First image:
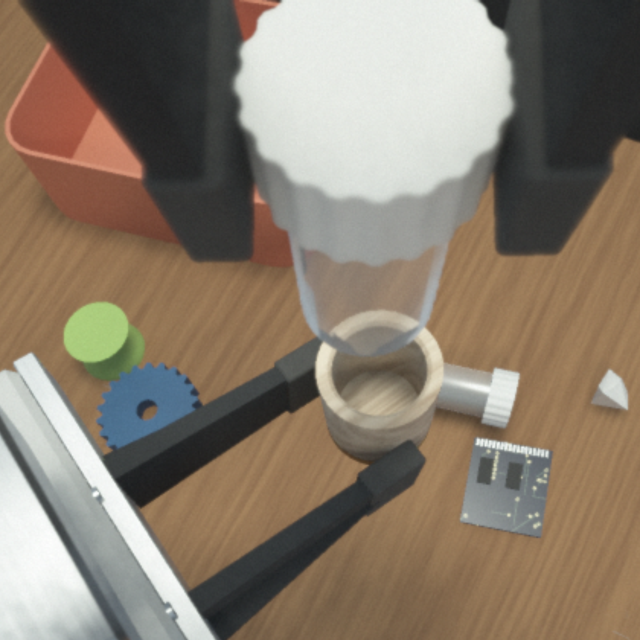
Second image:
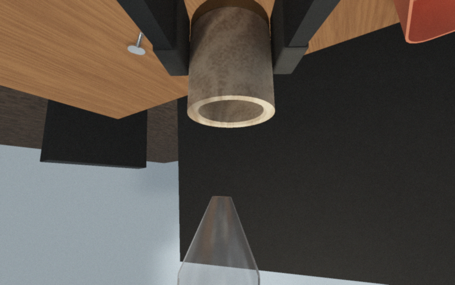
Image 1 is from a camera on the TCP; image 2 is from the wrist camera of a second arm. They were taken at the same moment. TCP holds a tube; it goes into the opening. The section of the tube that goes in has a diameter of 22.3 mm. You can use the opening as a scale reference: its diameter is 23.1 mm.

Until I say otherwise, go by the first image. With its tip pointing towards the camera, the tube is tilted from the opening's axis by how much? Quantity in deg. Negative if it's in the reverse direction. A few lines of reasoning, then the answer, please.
If it were straight, the tube would be seen about 25° from end-on
It's seen about 23° from end-on
Its back end leans 25 - 23 = 2° towards the camera, so its tip points away from the camera
So: -2

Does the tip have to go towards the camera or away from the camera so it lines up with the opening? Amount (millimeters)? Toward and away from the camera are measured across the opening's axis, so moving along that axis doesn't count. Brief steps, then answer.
The first image: tip at (365, 342), opening at (379, 368)
The second image: tip at (221, 196), opening at (230, 114)
Let g be the gap along the axis, d the offset away from the first image's camera, and s the offset to the right in the first image
s ≈ -2.9 mm
In the first image it looks 5.1 mm out along the axis: 0.38 g + 0.92 d + 0.02 s = 5.1
In the second image it looks 24.0 mm out along the axis: 0.94 g + 0.21 d + 0.28 s = 24.0
Solving: g = 27.7 mm, d = -5.8 mm
So: 5.8 mm away

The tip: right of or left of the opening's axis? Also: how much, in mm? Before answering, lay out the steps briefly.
Tip at (365, 342), opening at (379, 368)
Gap along the axis ≈ 27.8 mm
Pushed straight in, it lands at (367, 391)
Its miss has a component of 12.4 px left
Scale that way ≈ 4.22 px/mm
Offset = 12.4 / 4.22 = 2.9 mm
So: 2.9 mm left

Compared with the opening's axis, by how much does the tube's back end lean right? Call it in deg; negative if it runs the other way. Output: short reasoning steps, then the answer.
Tip at (365, 342)
50 mm back along its center line: (370, 180)
If it were straight, that would be at (360, 170)
The difference has a component of 10.5 px right
At about 8.13 px/mm, that's 10.5 / 8.13 = 1.3 mm
Its back end leans asin(1.3 / 50) = 1° that way, so its tip points left
So: 1

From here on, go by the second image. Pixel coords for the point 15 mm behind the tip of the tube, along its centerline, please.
(219, 251)

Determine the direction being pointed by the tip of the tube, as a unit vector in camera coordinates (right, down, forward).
[0.03, -0.98, 0.22]

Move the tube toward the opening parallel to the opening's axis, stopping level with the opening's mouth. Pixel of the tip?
(221, 108)
